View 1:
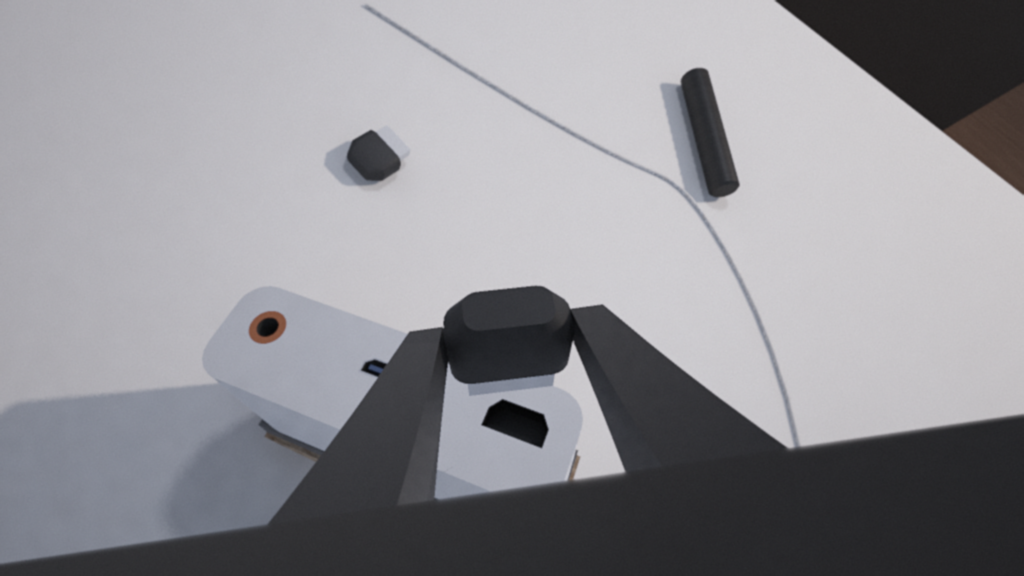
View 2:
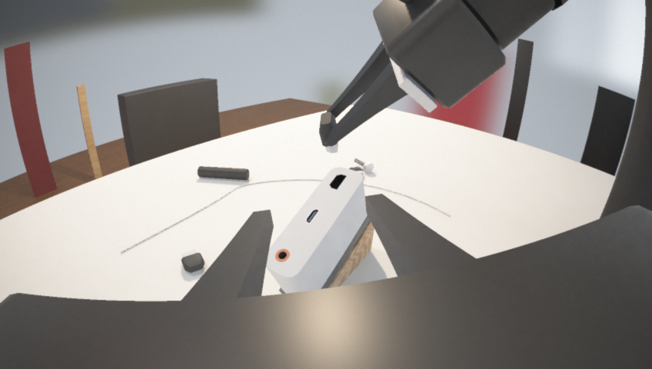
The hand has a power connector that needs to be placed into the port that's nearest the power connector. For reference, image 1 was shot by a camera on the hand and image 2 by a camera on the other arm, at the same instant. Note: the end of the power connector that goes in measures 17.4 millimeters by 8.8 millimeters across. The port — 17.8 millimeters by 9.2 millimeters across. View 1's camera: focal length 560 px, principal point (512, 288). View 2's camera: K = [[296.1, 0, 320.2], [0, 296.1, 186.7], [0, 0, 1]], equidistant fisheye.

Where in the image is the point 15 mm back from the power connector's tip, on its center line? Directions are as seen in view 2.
(328, 130)
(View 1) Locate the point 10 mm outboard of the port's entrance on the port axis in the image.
(516, 408)
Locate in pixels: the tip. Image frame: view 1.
(508, 372)
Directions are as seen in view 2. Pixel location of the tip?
(332, 146)
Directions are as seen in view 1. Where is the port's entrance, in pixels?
(517, 421)
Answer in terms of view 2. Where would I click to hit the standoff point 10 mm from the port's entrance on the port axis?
(335, 173)
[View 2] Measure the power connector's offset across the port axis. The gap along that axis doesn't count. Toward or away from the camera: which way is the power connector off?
Toward the camera
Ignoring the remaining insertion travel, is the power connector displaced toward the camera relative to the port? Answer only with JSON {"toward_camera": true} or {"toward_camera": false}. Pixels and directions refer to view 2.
{"toward_camera": true}
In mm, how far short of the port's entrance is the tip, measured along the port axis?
40.4 mm
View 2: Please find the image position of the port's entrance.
(337, 181)
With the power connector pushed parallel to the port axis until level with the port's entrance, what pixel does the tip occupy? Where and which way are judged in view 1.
(512, 431)
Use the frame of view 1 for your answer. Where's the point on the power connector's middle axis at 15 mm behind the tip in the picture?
(508, 338)
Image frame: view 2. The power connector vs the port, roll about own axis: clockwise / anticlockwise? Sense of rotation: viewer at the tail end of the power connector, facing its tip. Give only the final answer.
Anticlockwise
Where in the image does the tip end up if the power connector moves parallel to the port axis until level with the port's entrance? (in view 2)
(340, 182)
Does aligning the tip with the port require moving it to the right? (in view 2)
No
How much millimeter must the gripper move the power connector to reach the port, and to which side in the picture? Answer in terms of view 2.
2.2 mm to the left
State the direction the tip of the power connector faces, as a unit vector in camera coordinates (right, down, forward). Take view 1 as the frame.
[0.00, 0.55, 0.84]
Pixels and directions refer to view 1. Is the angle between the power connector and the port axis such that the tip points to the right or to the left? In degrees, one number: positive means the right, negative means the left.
-1
